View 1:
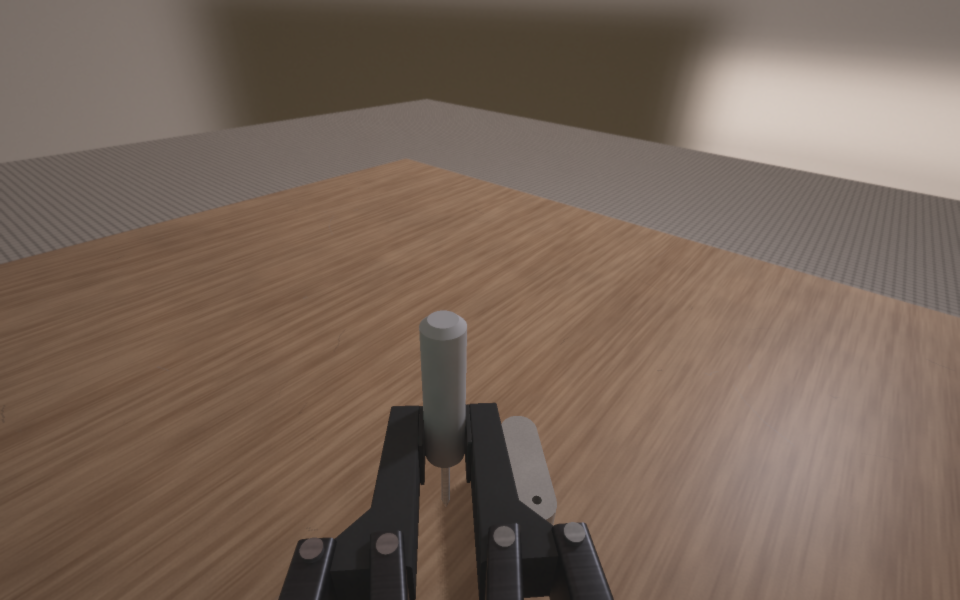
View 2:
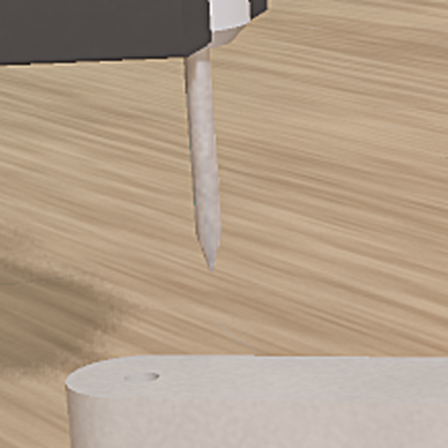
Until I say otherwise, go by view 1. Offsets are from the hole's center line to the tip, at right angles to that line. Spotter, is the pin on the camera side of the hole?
Yes

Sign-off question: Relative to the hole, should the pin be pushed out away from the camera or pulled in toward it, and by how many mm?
Out away from the camera, 7.3 mm

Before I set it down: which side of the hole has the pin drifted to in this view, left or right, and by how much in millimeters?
Left, 30.3 millimeters

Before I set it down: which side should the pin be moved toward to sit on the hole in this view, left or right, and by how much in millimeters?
Right, 30.3 millimeters
